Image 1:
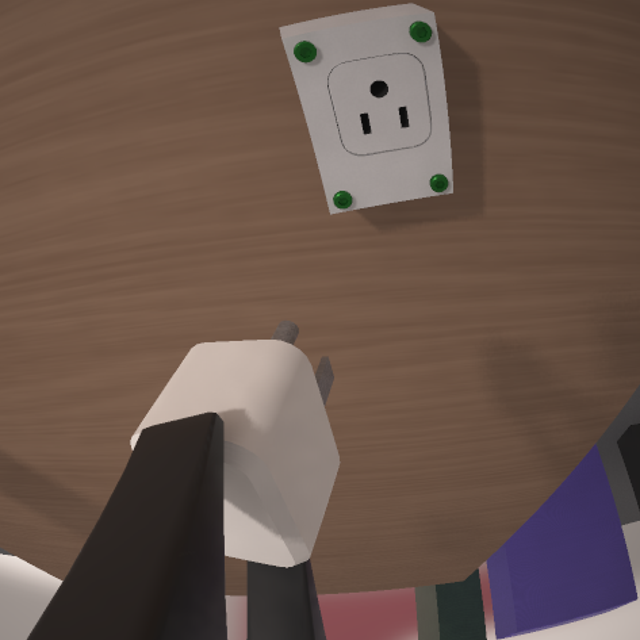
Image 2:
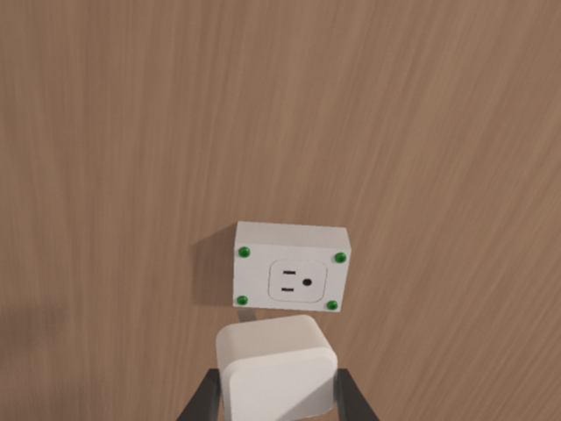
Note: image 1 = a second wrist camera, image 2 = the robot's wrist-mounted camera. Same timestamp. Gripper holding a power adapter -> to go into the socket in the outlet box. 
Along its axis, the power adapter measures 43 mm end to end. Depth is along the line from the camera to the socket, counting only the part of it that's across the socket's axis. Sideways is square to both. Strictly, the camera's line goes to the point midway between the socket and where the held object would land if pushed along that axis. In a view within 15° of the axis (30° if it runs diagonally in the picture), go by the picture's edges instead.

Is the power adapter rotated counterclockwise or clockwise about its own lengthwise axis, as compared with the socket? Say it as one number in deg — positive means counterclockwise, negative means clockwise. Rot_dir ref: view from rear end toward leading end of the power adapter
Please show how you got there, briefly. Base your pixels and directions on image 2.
Across its leading end, its midline runs from x=237, y=326 to x=278, y=320
Matched to the socket, that would run from x=237, y=325 to x=278, y=322
So it's rolled about 4° counterclockwise
=> 4
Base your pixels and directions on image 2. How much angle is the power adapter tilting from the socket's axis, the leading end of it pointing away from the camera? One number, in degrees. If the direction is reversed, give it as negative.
15
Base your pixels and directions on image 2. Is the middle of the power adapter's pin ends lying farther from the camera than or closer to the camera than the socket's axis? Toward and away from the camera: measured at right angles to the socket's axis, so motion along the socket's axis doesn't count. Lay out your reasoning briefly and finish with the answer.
Image 2: leading end at x=258, y=323, socket at x=297, y=281
Image 1: leading end at x=296, y=349, socket at x=382, y=106
Let g be the gap along the axis, d the offset away from image 2's camera, and s the offset to the right in image 2
s ≈ -18.5 mm
In image 2 it looks 15.5 mm out along the axis: 0.62 g + 0.78 d + 0.04 s = 15.5
In image 1 it looks -42.5 mm across the axis (right is positive): 0.95 d + 0.31 s = -42.5
Solving: g = 74.9 mm, d = -38.7 mm
=> Closer
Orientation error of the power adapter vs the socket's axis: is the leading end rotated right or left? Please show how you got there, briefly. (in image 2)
Leading end at x=258, y=323
30 mm back along its center line: x=274, y=367
If it were straight, that would be at x=255, y=387
The difference has a component of 19.5 px right
At about 3.0 px/mm, that's 19.5 / 3.0 = 6.5 mm
Its rear end leans asin(6.5 / 30) = 13° that way, so its leading end points left
=> Left
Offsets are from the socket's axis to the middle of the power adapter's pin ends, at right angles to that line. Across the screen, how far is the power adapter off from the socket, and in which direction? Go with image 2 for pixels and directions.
18.5 mm to the left
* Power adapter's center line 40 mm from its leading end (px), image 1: x=227, y=500
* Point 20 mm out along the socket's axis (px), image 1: x=397, y=128
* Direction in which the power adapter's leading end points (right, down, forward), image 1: [0.37, -0.65, 0.66]
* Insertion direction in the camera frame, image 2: [0.00, -0.49, 0.87]
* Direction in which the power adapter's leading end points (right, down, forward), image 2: [-0.22, -0.24, 0.95]
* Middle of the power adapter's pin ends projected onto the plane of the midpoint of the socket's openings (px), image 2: x=263, y=225
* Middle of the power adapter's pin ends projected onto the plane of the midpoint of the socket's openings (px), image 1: x=286, y=185
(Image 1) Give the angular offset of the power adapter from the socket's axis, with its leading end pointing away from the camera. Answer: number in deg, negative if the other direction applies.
13
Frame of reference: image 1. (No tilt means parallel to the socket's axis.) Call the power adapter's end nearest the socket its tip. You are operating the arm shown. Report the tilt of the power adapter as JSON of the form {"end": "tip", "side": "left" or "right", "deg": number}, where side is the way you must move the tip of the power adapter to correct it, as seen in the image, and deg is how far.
{"end": "tip", "side": "left", "deg": 15}
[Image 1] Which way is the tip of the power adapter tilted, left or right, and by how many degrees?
Right, 15 degrees
